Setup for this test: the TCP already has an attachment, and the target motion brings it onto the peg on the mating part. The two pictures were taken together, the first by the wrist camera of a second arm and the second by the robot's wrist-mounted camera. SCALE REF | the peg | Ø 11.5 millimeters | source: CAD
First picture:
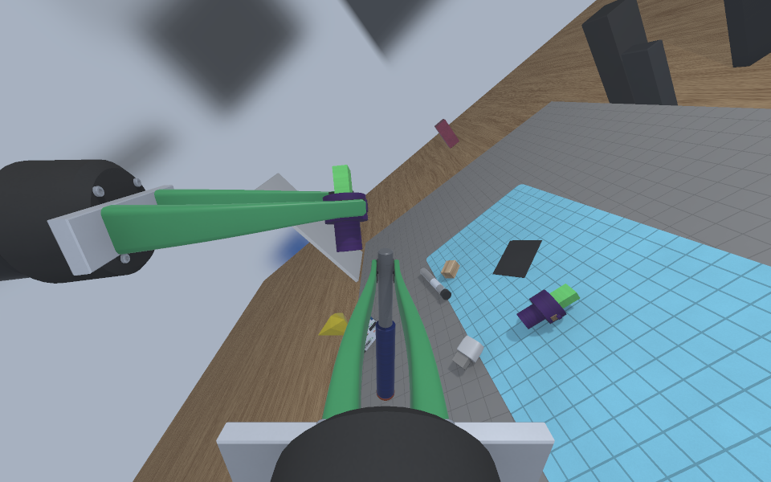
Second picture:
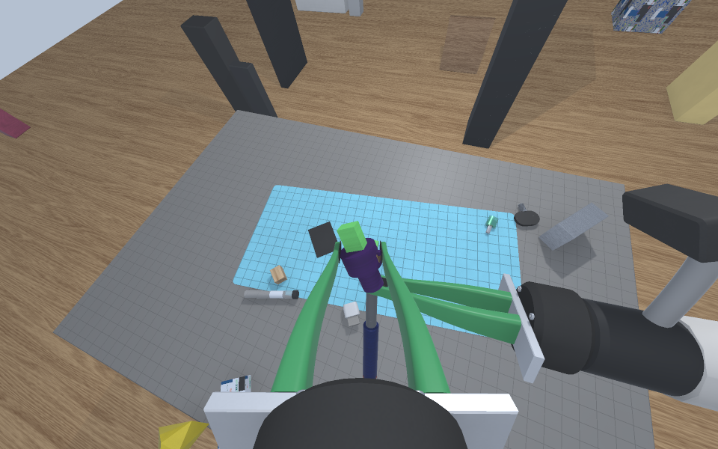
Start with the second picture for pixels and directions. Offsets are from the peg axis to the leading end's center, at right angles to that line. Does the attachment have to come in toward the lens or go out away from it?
out

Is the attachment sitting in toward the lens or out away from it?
in

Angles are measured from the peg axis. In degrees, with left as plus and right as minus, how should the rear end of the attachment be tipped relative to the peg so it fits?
-21°
